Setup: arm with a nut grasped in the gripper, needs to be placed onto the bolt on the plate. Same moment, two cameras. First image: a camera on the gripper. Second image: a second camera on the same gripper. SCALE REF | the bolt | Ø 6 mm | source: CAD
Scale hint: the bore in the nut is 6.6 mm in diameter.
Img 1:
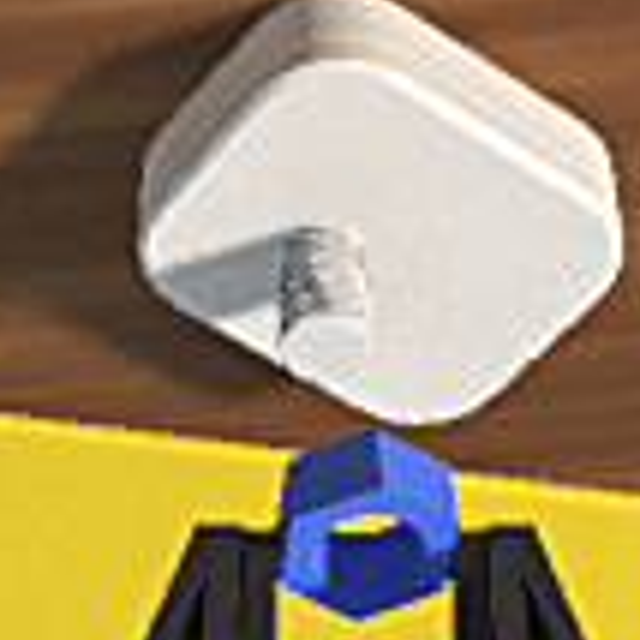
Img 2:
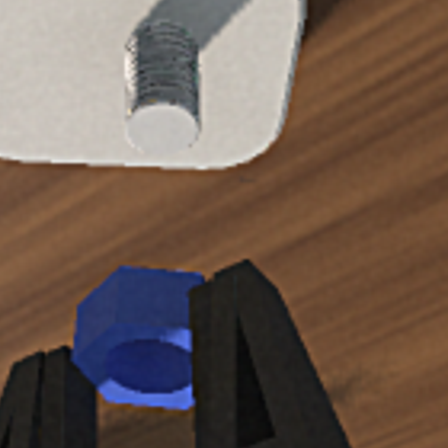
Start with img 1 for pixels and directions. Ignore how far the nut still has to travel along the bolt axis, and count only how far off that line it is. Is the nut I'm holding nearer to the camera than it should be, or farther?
It's nearer than it should be.
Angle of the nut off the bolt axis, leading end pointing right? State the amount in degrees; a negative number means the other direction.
-3.8
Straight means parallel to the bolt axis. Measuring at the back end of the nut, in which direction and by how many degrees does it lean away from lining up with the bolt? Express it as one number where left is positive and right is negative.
-3.8°
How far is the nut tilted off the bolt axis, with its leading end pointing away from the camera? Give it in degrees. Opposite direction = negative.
-0.4
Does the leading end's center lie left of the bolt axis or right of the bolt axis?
right
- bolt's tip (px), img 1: [324, 350]
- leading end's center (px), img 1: [361, 493]
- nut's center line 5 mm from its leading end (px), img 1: [369, 555]
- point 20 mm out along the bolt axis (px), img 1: [329, 579]
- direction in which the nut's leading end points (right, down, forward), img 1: [-0.09, -0.64, 0.76]
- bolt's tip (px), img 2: [161, 130]
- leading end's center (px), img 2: [155, 308]
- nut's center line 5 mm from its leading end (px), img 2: [151, 366]
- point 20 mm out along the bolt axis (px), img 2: [162, 337]
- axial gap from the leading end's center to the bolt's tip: 15 mm
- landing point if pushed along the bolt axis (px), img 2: [156, 157]
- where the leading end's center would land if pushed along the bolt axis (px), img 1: [355, 324]
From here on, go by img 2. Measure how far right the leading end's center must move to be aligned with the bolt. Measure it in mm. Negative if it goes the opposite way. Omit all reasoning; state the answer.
0
